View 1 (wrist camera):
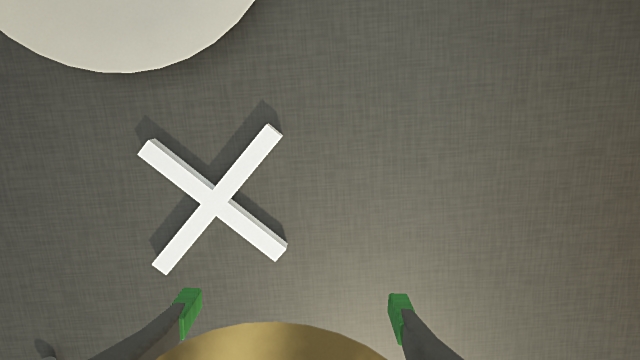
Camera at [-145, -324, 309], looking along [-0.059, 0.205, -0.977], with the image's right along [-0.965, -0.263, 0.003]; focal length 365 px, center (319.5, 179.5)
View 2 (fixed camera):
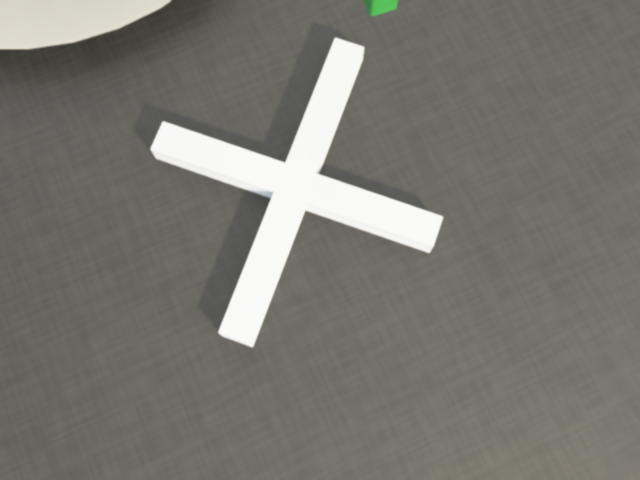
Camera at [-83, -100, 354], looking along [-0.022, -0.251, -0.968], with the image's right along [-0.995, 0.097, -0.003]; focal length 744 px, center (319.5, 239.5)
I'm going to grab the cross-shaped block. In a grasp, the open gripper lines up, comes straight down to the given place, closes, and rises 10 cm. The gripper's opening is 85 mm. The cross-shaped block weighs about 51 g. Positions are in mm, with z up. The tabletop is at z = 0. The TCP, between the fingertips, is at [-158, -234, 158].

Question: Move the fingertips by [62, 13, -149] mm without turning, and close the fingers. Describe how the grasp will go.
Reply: It's held firmly, and lifts cleanly.

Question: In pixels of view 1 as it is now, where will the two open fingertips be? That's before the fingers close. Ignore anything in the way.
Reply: [182, 202] and [282, 204]

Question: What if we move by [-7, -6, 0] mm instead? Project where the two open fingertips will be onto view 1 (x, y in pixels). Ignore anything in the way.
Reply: [219, 290] and [405, 295]

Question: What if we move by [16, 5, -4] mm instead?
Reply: [169, 294] and [351, 299]

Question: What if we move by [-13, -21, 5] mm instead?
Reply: [238, 268] and [433, 273]
